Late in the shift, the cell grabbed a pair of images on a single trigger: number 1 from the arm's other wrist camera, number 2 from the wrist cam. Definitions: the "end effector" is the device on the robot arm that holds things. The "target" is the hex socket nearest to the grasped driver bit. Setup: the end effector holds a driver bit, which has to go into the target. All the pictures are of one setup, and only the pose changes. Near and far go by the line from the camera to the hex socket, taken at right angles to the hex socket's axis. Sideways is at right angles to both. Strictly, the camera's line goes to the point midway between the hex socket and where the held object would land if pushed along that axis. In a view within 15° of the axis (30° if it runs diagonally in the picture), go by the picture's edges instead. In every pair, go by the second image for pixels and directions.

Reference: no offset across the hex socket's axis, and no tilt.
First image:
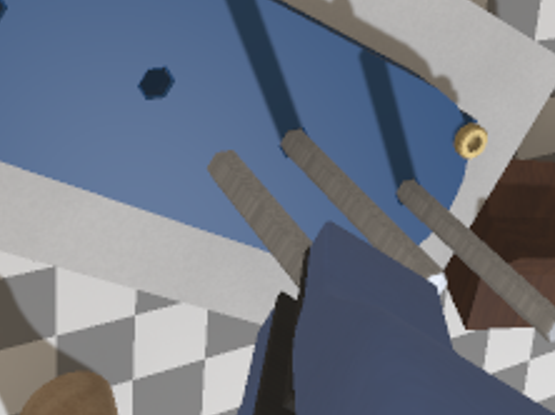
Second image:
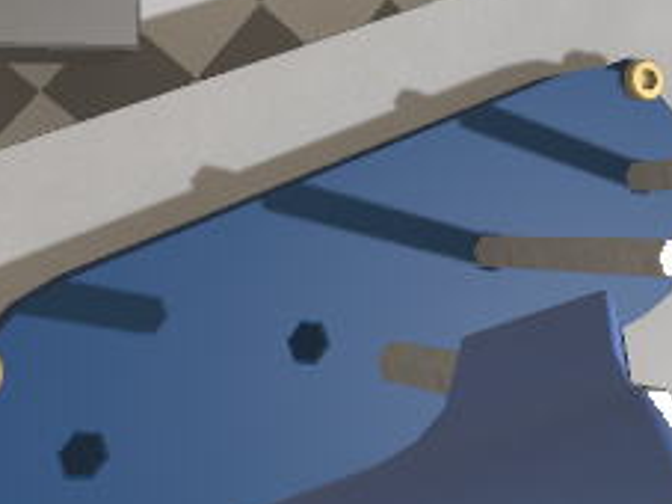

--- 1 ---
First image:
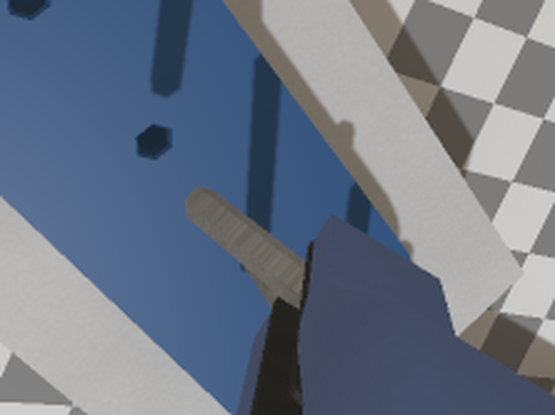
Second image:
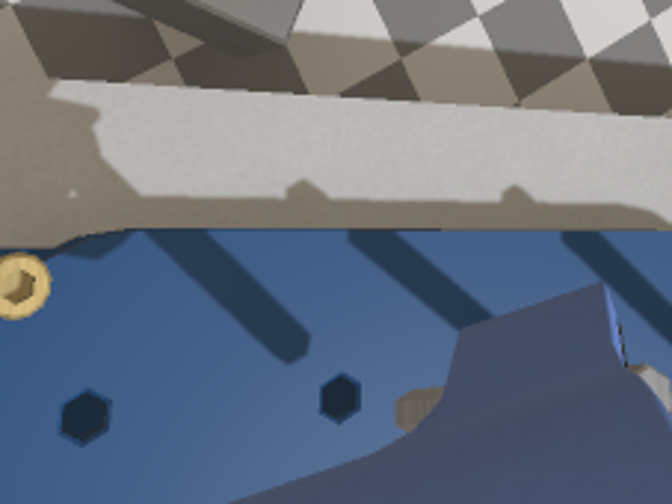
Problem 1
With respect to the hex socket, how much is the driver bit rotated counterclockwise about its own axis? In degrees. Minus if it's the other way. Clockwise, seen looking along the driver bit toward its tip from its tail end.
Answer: -0.7
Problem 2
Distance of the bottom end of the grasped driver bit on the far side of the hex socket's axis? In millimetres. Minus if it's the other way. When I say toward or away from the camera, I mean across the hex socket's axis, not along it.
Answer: 2
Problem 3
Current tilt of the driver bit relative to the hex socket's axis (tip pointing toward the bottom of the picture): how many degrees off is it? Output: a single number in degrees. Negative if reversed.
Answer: 8.4
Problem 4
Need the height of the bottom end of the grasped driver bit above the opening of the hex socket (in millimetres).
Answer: 13

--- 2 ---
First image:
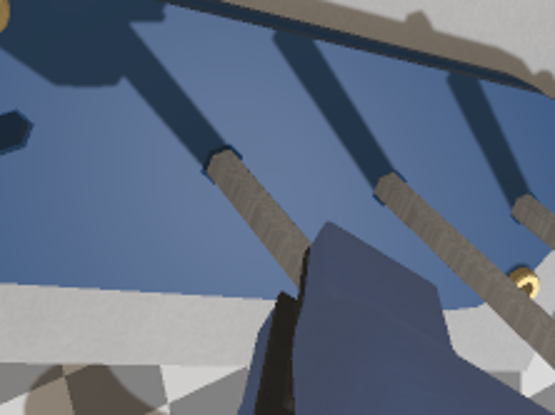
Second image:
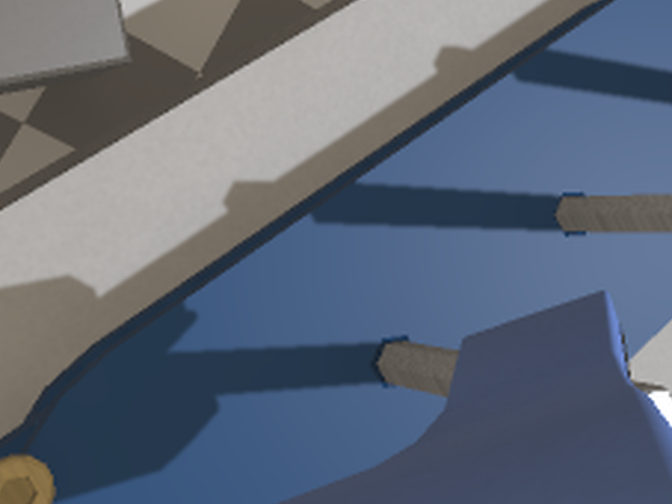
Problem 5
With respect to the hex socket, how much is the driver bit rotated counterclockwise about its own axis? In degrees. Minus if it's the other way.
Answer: 0.0
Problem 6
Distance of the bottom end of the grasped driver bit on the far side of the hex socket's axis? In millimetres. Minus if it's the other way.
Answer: 0
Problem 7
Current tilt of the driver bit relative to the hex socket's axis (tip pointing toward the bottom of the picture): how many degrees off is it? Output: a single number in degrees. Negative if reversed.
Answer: 0.1
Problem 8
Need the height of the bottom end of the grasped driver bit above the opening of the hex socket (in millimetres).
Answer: 0

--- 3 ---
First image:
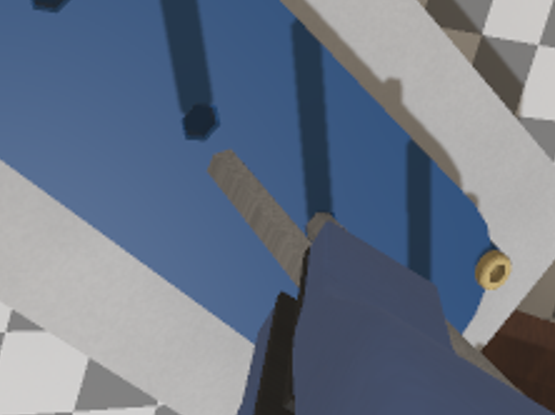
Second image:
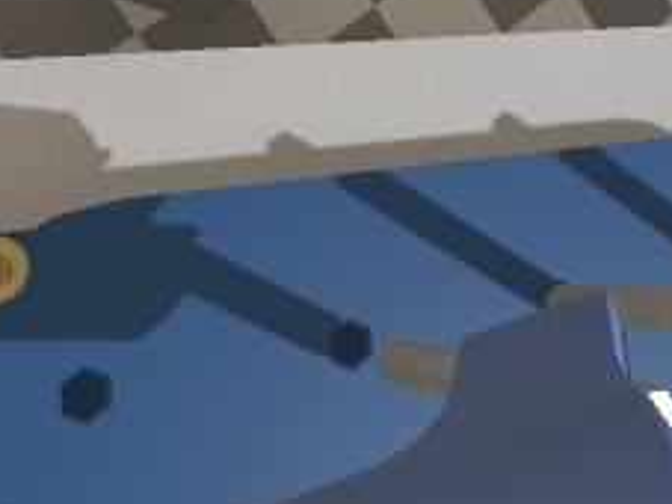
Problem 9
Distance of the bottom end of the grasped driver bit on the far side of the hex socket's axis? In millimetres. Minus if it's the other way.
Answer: 3
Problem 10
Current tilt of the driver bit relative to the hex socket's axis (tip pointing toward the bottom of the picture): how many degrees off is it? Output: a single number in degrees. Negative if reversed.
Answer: -1.4
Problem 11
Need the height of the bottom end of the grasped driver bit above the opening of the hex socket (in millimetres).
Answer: 7
